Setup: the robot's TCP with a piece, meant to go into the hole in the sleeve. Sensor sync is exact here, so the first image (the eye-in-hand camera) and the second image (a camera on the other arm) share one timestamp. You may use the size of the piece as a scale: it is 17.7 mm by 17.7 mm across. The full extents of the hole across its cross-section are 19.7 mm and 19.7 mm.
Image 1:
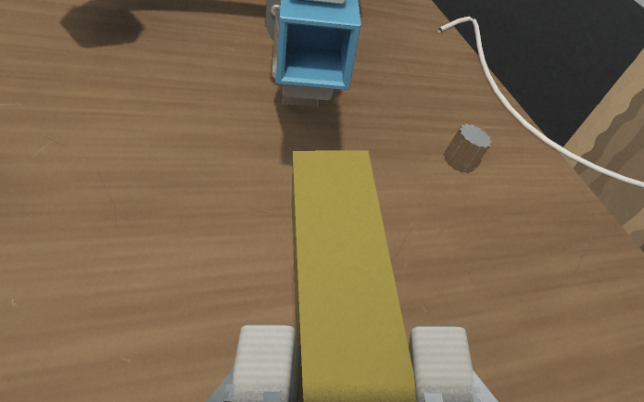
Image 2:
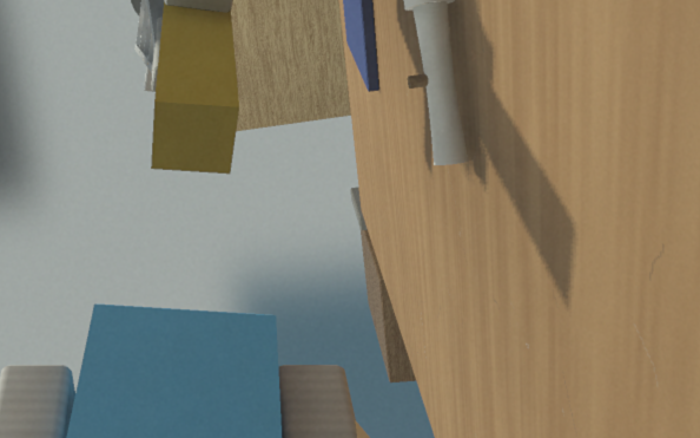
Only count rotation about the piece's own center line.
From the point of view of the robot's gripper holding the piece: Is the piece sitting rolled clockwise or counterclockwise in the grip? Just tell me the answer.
clockwise
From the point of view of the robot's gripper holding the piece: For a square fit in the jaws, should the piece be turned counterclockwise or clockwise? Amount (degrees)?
5° counterclockwise
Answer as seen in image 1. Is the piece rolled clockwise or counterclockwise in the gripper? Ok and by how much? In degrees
5° clockwise
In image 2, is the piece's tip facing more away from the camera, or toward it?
toward
